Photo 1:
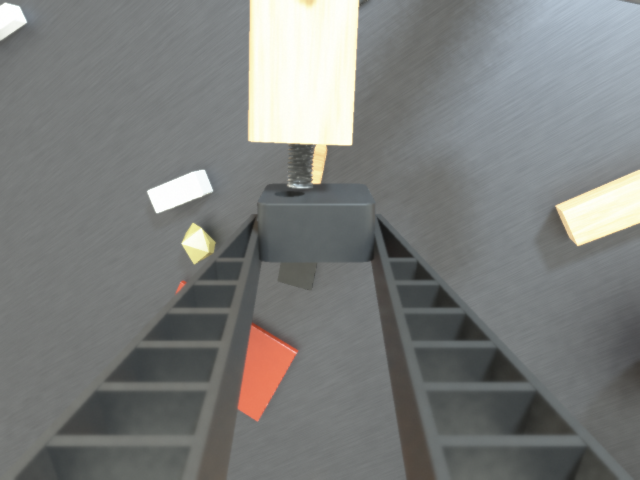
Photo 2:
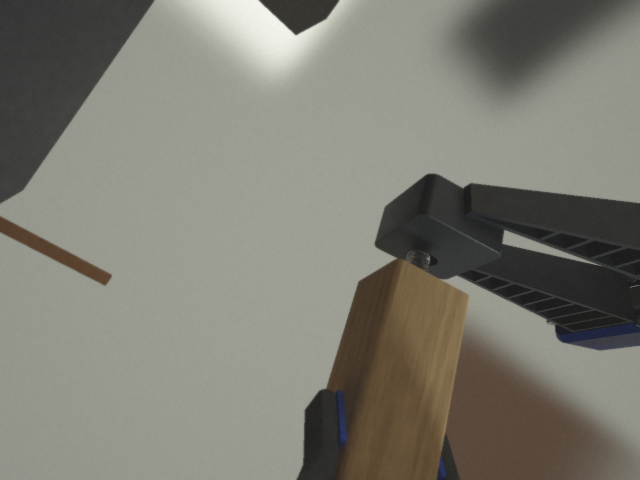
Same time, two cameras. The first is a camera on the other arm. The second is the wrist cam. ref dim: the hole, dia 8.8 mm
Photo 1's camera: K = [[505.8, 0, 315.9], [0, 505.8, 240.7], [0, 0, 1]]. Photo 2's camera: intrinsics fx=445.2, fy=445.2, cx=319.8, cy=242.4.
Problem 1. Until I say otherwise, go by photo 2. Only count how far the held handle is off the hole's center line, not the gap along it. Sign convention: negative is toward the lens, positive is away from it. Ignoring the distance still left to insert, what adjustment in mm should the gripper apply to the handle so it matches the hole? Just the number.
4.6
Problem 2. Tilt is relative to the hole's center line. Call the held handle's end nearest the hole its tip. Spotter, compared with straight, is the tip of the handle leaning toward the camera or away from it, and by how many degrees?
Away from the camera, 3°
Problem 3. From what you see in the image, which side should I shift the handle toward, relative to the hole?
The right
